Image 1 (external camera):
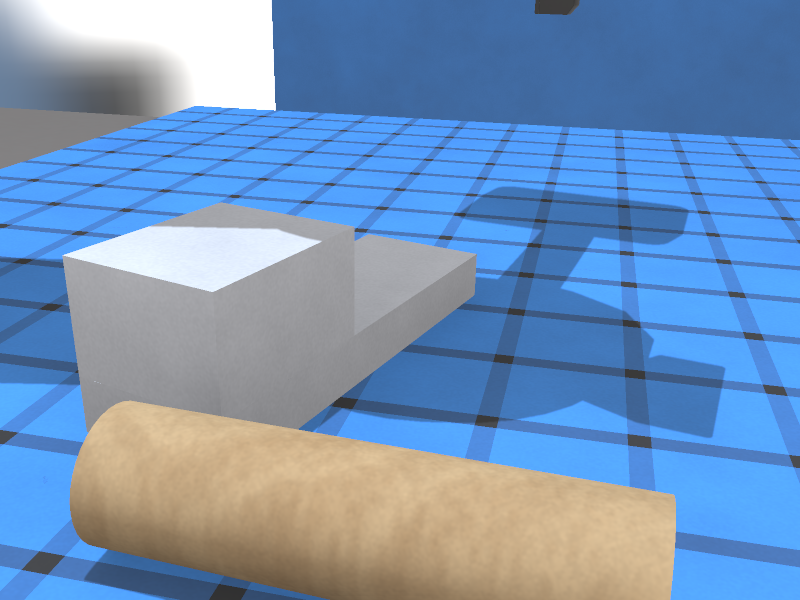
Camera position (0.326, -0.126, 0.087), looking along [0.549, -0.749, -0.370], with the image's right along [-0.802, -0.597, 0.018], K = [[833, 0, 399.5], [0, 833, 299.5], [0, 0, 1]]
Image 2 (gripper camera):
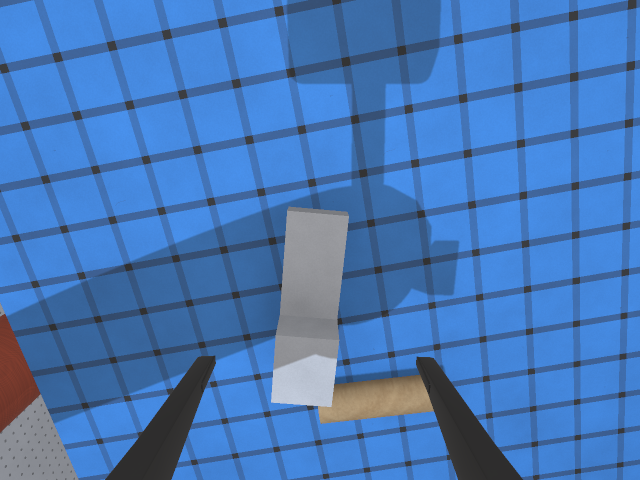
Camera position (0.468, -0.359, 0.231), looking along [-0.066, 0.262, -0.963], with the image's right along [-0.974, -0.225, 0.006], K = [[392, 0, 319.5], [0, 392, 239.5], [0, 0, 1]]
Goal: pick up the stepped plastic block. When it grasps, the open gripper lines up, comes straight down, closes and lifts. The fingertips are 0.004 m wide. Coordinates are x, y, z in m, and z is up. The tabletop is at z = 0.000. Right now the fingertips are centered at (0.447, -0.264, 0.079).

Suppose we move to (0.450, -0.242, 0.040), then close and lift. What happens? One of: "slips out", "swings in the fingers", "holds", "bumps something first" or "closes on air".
closes on air

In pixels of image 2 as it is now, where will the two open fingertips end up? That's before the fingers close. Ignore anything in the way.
(221, 352) and (381, 353)
